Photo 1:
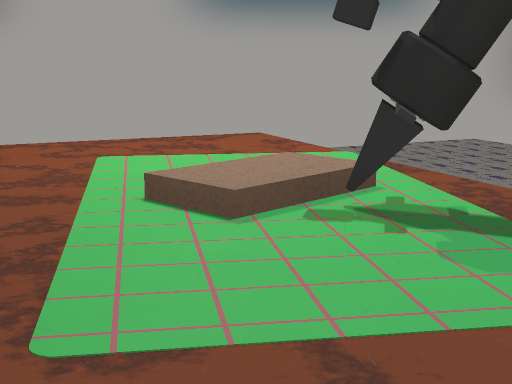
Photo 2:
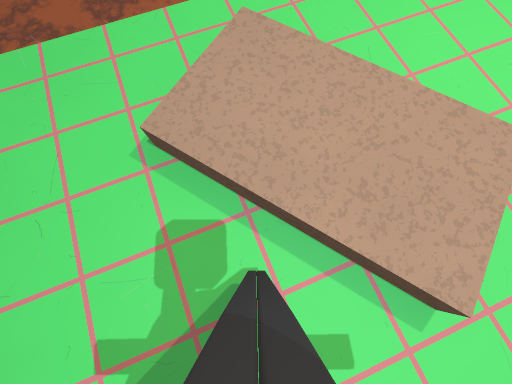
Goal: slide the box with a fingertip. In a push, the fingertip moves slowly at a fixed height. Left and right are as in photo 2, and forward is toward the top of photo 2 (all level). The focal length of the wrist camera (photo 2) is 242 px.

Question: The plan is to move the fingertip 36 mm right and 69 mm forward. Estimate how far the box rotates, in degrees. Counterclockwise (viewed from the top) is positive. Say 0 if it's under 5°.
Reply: 0

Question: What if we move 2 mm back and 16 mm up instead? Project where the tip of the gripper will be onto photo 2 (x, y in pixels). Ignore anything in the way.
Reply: [256, 281]

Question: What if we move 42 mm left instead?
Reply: [167, 275]
